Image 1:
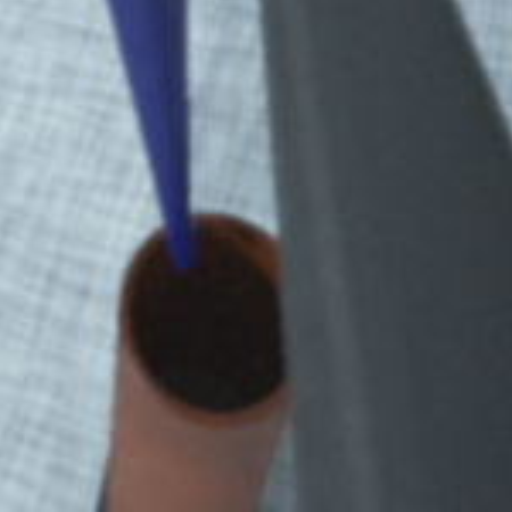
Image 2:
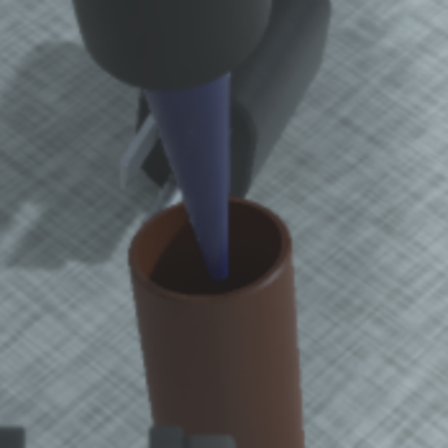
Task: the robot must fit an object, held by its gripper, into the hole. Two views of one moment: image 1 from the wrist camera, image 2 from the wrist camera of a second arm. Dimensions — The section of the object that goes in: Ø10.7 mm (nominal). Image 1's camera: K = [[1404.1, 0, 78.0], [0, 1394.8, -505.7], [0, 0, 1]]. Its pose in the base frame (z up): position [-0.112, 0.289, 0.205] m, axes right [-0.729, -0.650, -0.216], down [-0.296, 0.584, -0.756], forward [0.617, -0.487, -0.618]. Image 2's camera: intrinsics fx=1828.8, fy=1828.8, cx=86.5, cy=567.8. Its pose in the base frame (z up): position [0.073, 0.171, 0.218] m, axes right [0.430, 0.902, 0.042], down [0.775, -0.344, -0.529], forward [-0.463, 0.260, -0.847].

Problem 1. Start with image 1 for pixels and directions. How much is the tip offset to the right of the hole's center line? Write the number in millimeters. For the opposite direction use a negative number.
-4.3
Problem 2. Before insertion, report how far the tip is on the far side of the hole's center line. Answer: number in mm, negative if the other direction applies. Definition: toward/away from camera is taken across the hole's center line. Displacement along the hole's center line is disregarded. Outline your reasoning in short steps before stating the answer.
Image 1: tip at [182, 261], hole at [215, 313]
Image 2: tip at [218, 273], hole at [209, 246]
Let g be the gap along the axis, d the offset away from image 1's camera, and s the offset to the right in image 1
s ≈ -4.3 mm
In image 1 it looks 3.8 mm out along the axis: 0.3 g + 0.95 d + 0.04 s = 3.8
In image 2 it looks -3.3 mm out along the axis: 0.77 g - 0.5 d + 0.4 s = -3.3
Solving: g = 0.6 mm, d = 4.0 mm
Final answer: +4.0
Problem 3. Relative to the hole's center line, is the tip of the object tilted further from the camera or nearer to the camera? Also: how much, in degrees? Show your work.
Tip at [182, 261]
30 mm back along its center line: [154, 49]
If it were straight, that would be at [199, 145]
The difference has a component of 91.8 px further from the camera
At about 10.21 px/mm, that's 91.8 / 10.21 = 9.0 mm
Its back end leans asin(9.0 / 30) = 17° that way, so its tip points nearer to the camera
Final answer: nearer, 17°
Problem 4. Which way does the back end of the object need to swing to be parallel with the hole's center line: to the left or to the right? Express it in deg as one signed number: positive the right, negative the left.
+12
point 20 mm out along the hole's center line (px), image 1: [229, 243]
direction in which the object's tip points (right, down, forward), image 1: [0.12, 0.91, 0.39]
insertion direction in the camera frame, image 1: [0.00, 0.73, 0.68]
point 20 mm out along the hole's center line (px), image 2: [195, 114]
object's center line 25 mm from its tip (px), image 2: [200, 166]
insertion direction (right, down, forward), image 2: [0.13, 0.64, 0.76]
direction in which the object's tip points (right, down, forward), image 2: [0.15, 0.32, 0.94]
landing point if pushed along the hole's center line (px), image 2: [219, 276]
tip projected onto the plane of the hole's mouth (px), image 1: [182, 263]
